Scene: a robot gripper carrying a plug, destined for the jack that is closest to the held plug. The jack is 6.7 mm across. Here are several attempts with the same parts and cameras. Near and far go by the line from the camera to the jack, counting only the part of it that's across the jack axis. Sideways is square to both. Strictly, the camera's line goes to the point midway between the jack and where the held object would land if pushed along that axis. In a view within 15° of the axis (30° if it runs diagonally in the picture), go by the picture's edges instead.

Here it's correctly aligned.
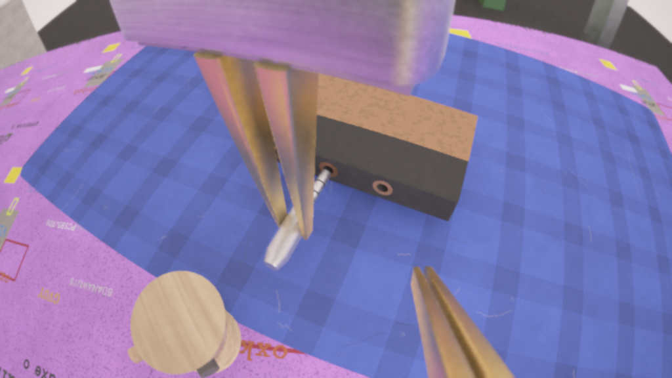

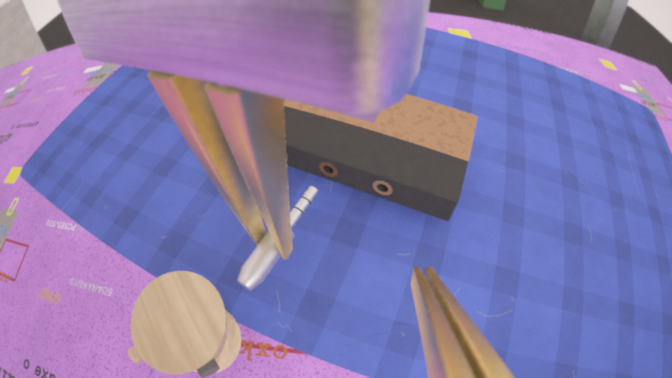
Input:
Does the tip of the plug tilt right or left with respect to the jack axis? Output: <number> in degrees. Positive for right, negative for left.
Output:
5
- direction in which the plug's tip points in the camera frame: [0.49, -0.70, 0.51]

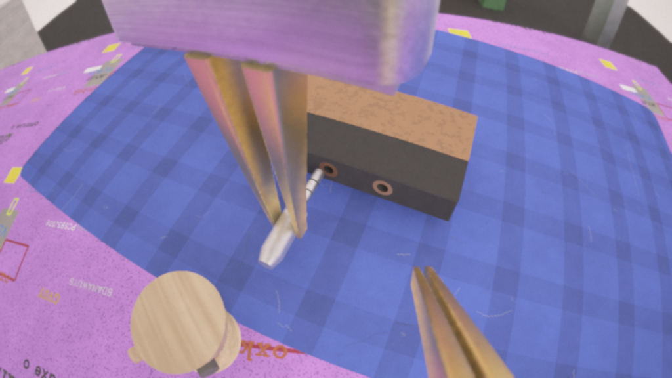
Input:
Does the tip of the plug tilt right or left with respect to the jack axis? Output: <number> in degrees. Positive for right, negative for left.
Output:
-1
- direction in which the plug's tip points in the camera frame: [0.39, -0.74, 0.55]

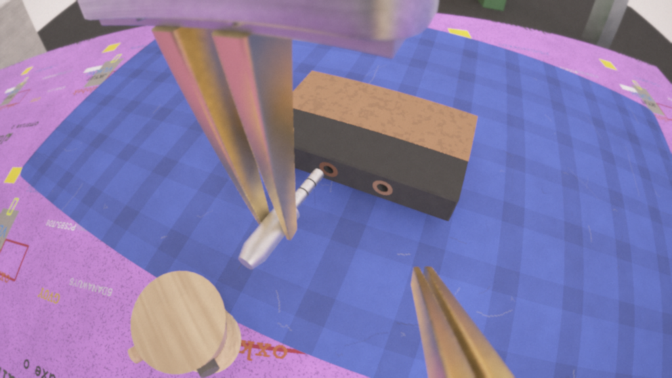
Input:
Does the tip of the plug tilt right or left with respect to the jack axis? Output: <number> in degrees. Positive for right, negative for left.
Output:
6
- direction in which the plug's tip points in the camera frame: [0.48, -0.65, 0.59]

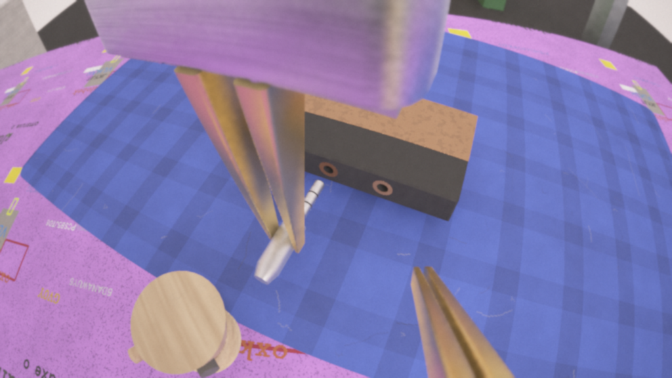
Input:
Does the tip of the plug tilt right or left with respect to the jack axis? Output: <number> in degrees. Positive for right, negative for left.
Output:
0
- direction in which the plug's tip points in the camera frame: [0.42, -0.73, 0.53]

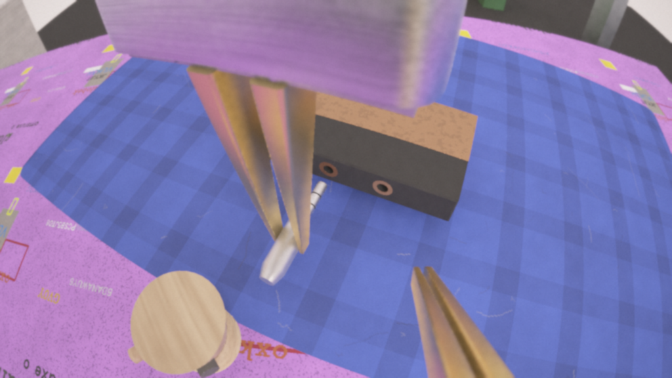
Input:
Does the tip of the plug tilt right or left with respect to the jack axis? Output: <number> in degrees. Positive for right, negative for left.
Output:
0
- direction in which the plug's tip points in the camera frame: [0.40, -0.73, 0.55]

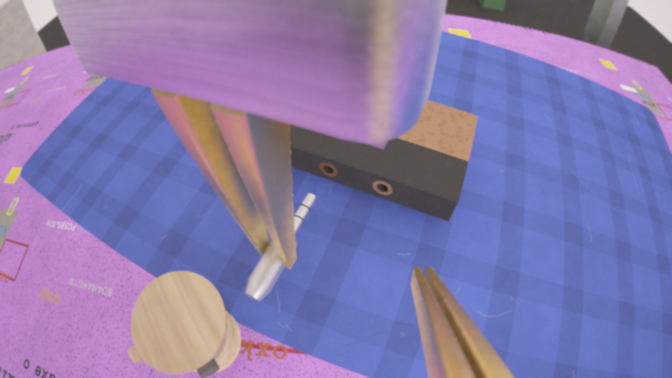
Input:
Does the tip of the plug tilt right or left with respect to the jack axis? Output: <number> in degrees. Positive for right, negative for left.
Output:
0
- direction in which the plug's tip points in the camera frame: [0.41, -0.74, 0.54]

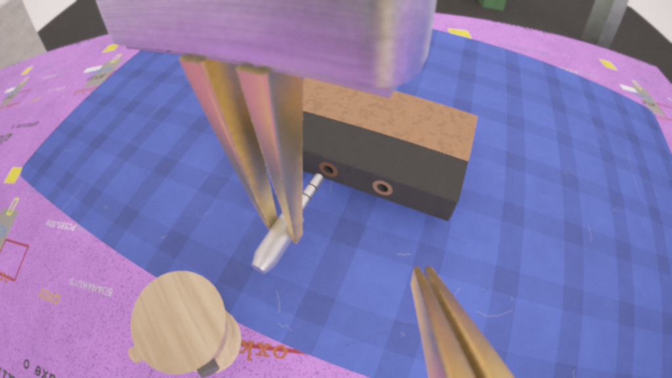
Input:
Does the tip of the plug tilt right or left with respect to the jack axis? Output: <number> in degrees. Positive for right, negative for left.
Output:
2
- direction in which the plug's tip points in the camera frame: [0.45, -0.72, 0.53]
